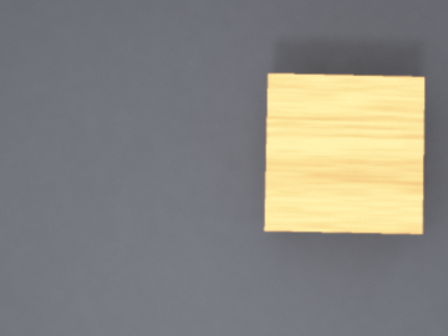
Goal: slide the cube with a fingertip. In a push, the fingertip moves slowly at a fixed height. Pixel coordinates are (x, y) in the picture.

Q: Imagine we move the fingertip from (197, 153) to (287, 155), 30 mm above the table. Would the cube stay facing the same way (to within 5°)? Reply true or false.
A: true
